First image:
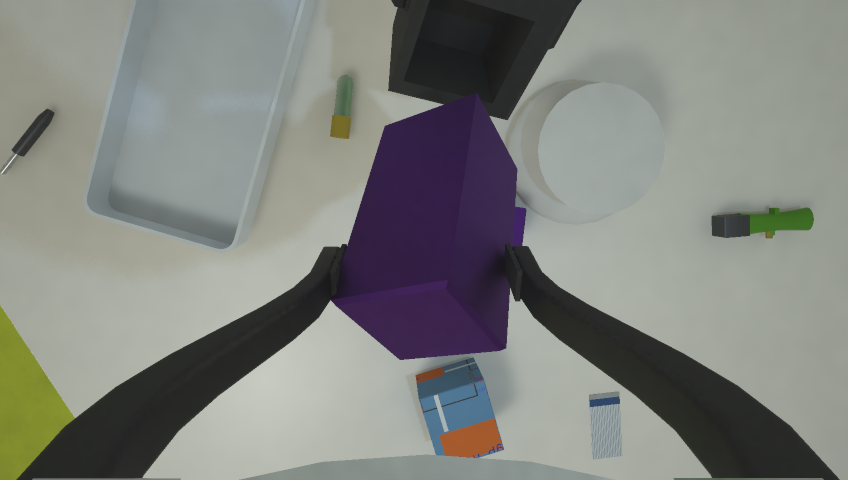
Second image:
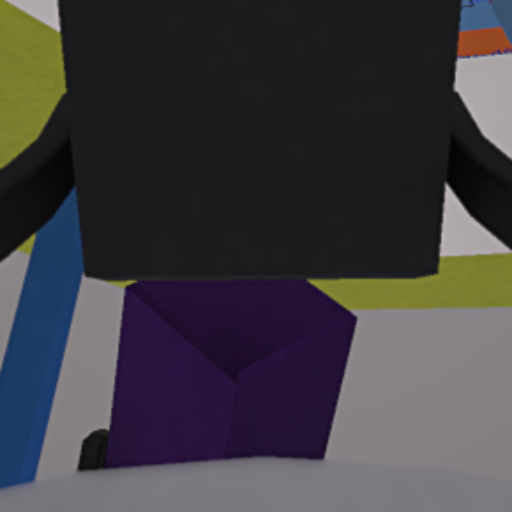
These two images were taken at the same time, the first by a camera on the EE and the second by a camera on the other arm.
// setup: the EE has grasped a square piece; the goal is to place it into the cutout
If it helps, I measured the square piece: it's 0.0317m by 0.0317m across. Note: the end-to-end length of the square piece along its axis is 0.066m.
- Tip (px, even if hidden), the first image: [452, 145]
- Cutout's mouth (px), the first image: [465, 52]
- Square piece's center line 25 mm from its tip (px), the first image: [442, 203]
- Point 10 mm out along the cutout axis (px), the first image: [466, 71]
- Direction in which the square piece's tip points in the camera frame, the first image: [0.16, -0.78, 0.60]
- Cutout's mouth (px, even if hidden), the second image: [242, 195]
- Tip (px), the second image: [243, 296]
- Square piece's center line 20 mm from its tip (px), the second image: [228, 379]
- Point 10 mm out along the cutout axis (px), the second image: [243, 247]
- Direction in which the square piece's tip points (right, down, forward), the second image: [0.15, -0.91, -0.39]
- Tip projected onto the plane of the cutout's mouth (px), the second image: [241, 156]
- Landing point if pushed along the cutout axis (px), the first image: [450, 85]
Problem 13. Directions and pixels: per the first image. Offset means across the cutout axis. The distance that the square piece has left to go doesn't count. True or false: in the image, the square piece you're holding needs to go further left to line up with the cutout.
False
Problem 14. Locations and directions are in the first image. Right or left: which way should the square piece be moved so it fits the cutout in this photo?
right
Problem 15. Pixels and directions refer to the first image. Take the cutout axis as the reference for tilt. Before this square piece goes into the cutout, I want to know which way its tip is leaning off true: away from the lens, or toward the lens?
Away from the lens
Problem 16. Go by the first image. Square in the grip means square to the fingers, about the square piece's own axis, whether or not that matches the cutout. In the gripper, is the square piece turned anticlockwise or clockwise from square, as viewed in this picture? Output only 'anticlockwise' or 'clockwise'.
anticlockwise
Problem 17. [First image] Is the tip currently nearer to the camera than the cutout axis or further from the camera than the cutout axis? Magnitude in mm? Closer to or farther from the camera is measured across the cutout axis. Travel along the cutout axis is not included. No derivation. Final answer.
12.5 mm further
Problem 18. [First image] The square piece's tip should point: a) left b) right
a
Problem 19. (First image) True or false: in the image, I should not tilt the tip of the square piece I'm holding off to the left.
False
